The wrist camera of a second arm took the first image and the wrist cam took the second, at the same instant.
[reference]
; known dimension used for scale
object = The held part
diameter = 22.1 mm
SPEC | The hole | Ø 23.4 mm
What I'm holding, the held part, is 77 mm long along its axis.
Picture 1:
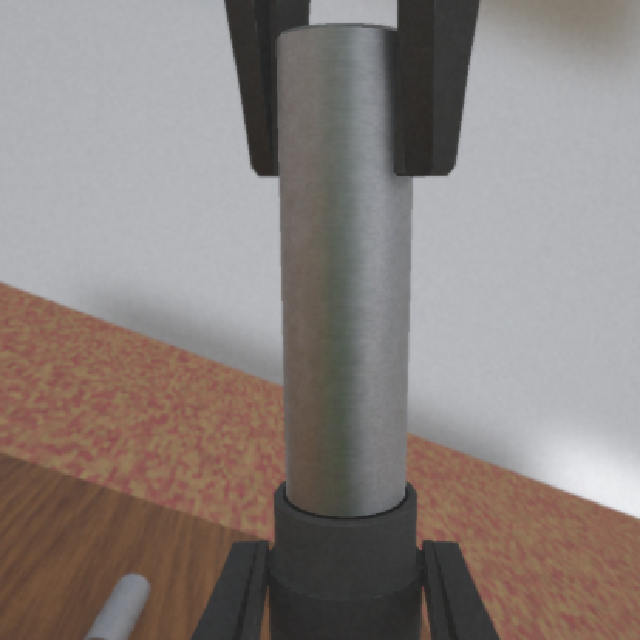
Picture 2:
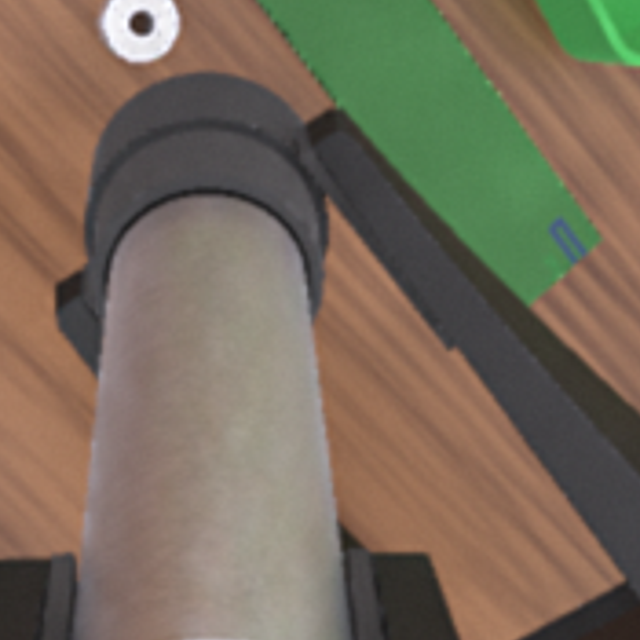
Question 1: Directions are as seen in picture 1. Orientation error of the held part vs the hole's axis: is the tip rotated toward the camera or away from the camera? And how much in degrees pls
0 degrees

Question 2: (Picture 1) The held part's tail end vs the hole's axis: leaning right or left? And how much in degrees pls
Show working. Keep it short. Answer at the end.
Tip at (345, 490)
50 mm back along its center line: (346, 213)
If it were straight, that would be at (346, 213)
The difference has a component of 0.0 px right
At about 5.99 px/mm, that's 0.0 / 5.99 = 0.0 mm
Its tail end leans asin(0.0 / 50) = 0° that way
Final answer: 0 degrees
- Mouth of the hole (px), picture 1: (345, 492)
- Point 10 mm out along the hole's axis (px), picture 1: (345, 441)
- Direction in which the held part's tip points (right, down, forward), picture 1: [0.00, 0.96, 0.26]
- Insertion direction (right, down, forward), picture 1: [0.00, 0.96, 0.26]
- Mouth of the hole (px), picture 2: (207, 282)
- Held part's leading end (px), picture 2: (207, 284)
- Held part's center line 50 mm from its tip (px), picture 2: (210, 546)
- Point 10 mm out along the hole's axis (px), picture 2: (207, 324)
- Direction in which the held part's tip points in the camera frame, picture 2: [-0.02, -0.41, 0.91]
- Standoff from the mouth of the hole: 0.3 mm
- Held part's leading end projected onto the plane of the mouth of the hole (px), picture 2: (207, 282)
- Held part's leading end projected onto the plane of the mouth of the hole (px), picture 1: (345, 492)
